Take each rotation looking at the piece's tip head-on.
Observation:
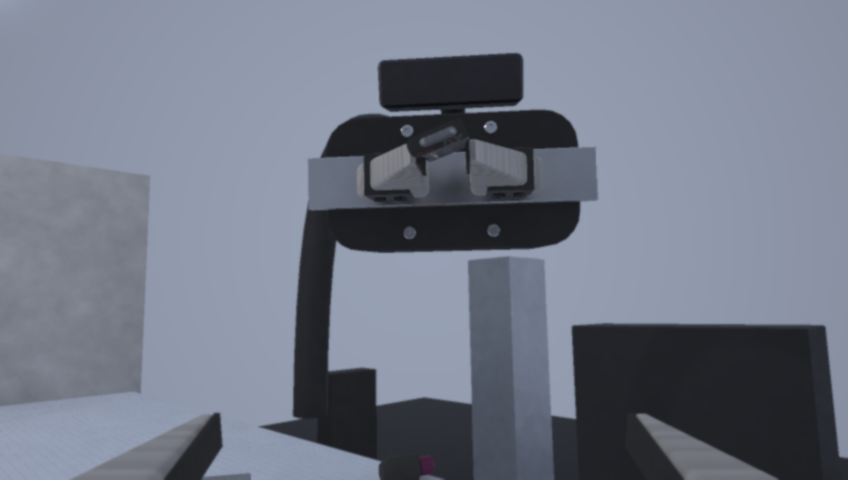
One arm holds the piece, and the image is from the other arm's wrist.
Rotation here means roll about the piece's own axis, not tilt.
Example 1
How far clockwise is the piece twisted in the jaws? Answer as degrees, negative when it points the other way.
-20
